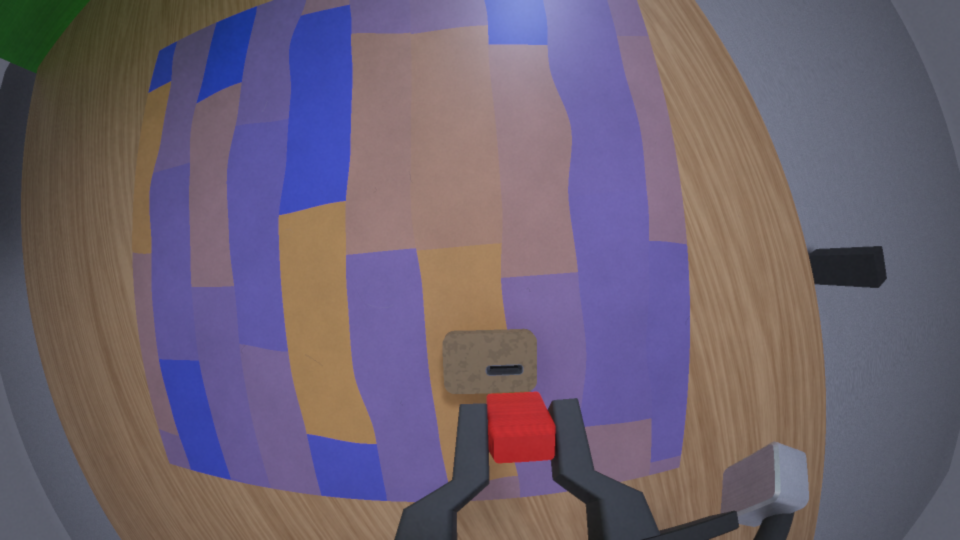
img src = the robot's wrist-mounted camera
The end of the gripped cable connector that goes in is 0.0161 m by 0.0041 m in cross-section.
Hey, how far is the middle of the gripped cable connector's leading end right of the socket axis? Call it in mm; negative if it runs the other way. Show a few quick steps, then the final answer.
Leading end at (511,397), socket at (504,370)
Gap along the axis ≈ 32.7 mm
Pushed straight in, it lands at (505,371)
Its miss has a component of 0.1 px right
Scale that way ≈ 2.22 px/mm
Offset = 0.1 / 2.22 = 0.0 mm
=> 0.0

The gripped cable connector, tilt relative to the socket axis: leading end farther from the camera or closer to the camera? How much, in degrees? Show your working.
If it were straight, the gripped cable connector would be seen about 21° from end-on
It's seen about 21° from end-on
Its rear end leans 21 - 21 = 0°
=> 0°

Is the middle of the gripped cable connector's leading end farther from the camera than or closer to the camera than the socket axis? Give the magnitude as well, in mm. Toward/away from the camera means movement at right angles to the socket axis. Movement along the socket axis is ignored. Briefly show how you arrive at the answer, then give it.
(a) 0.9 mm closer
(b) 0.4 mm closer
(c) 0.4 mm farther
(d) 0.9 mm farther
Leading end at (511,397), socket at (504,370)
Gap along the axis ≈ 32.7 mm
Pushed straight in, it lands at (505,371)
Its miss has a component of 1.8 px farther from the camera
Scale that way ≈ 2.09 px/mm
Offset = 1.8 / 2.09 = 0.9 mm
=> d
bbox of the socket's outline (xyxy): [486, 365, 522, 375]
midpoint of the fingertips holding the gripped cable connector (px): (518,409)
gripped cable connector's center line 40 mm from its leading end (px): (524,448)
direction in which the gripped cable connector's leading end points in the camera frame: [0.00, -0.01, 1.00]
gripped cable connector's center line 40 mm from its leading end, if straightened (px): (524,448)
